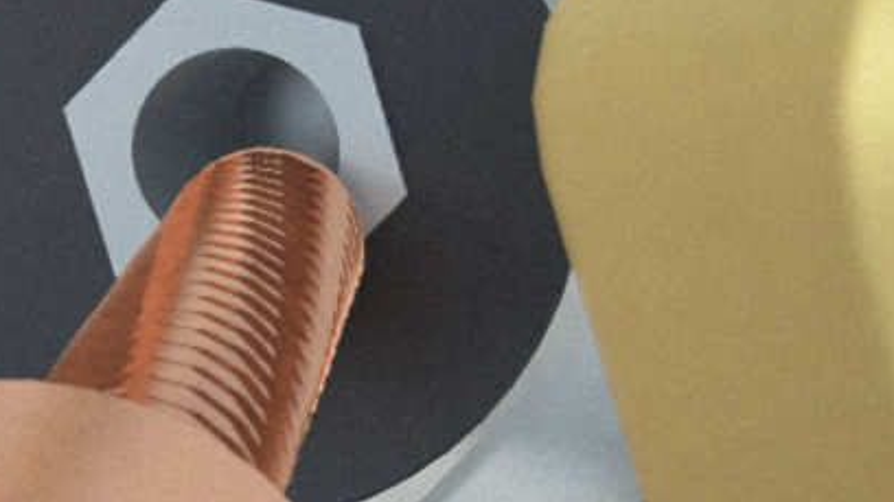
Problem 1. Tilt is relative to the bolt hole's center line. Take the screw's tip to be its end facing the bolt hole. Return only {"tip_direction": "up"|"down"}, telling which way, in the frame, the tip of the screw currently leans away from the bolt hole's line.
{"tip_direction": "up"}

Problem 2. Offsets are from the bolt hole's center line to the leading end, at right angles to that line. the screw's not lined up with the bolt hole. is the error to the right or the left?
to the right

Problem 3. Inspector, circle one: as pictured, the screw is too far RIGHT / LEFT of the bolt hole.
Right

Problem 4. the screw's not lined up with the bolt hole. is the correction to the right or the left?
to the left

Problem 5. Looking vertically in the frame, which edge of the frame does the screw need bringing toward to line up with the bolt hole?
The top edge

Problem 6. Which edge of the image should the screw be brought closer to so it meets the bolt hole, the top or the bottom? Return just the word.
top

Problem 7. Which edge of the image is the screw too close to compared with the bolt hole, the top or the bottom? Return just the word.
bottom
